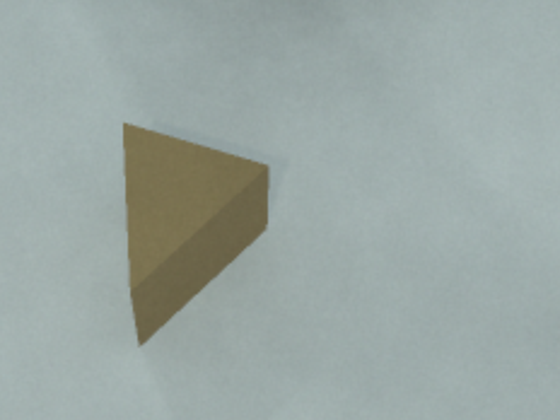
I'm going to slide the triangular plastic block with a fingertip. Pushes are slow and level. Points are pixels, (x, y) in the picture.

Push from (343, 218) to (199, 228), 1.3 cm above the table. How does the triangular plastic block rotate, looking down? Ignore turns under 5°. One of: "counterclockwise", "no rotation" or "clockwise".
counterclockwise
